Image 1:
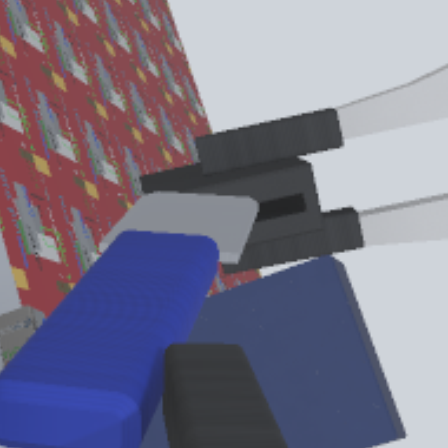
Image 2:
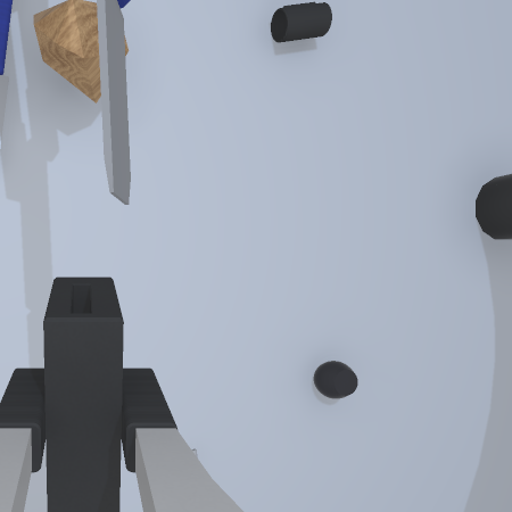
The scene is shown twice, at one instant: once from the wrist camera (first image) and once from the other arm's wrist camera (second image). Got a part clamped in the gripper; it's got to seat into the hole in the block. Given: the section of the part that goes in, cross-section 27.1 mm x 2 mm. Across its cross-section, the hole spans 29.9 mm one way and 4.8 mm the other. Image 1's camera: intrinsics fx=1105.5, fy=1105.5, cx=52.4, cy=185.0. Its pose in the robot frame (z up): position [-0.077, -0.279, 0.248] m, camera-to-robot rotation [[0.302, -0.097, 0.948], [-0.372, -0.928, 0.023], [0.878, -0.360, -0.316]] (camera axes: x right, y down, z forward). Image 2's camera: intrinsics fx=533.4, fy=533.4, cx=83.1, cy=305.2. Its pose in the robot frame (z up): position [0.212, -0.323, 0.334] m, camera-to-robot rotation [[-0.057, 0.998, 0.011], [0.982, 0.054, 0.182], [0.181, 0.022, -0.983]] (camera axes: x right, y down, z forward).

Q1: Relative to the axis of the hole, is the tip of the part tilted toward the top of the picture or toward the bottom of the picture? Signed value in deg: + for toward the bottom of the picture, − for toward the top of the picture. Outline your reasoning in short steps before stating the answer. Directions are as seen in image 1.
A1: Tip at [203, 196]
50 mm back along its center line: [170, 248]
If it were straight, that would be at [227, 224]
The difference has a component of 24.9 px toward the bottom of the picture
At about 5.05 px/mm, that's 24.9 / 5.05 = 4.9 mm
Its tail end leans asin(4.9 / 50) = 6° that way, so its tip points toward the top of the picture
Answer: -6
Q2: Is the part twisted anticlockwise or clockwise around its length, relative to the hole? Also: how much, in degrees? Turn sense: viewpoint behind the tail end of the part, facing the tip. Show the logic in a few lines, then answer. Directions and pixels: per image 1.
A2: Across its tip, its midline runs from [158, 193] to [249, 199]
Matched to the hole, that would run from [159, 204] to [248, 188]
So it's rolled about 14° clockwise
Answer: Clockwise, 14°
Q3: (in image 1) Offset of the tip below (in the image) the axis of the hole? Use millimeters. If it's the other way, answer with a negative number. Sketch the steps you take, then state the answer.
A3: Tip at [203, 196], hole at [248, 214]
Gap along the axis ≈ 24.0 mm
Pushed straight in, it lands at [195, 186]
Its miss has a component of 28.1 px toward the top of the picture
Scale that way ≈ 3.8 px/mm
Offset = 28.1 / 3.8 = 7.4 mm
Answer: -7.4
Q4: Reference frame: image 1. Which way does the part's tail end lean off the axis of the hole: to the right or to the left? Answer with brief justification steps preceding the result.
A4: Tip at [203, 196]
50 mm back along its center line: [170, 248]
If it were straight, that would be at [227, 224]
The difference has a component of 55.6 px to the left
At about 5.13 px/mm, that's 55.6 / 5.13 = 10.8 mm
Its tail end leans asin(10.8 / 50) = 12° that way, so its tip points to the right
Answer: Left
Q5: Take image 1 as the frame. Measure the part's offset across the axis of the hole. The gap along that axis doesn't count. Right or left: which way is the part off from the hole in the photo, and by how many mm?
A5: Left, 13.8 mm
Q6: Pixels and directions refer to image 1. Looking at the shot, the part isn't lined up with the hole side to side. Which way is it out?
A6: Left
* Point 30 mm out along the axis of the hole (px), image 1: [264, 230]
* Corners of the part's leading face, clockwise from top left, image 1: [158, 191], [249, 197], [249, 201], [158, 195]
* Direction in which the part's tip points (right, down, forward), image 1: [0.26, -0.19, 0.95]
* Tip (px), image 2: [119, 199]
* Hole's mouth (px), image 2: [81, 297]
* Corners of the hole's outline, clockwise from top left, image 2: [73, 284], [89, 284], [91, 313], [70, 313]
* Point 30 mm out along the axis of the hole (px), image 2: [81, 177]
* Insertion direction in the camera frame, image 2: [0.00, 0.96, 0.26]
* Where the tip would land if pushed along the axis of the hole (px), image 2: [118, 286]
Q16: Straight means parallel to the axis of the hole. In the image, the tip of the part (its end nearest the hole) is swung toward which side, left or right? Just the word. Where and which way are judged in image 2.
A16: right
